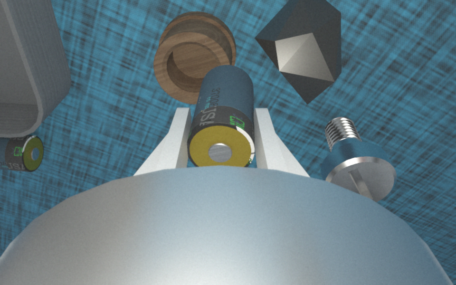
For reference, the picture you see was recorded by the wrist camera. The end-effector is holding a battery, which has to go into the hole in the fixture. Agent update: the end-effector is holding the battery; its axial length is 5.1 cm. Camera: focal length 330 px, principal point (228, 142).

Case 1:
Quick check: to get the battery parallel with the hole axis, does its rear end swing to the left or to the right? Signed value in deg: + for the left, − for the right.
0
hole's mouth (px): (191, 71)
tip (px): (227, 89)
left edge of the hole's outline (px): (166, 65)
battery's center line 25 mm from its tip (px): (224, 115)
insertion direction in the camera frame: [0.05, -0.60, 0.80]
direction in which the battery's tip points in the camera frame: [0.05, -0.60, 0.80]
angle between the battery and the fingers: 6°
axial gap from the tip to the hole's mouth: 12 mm
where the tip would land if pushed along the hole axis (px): (228, 78)
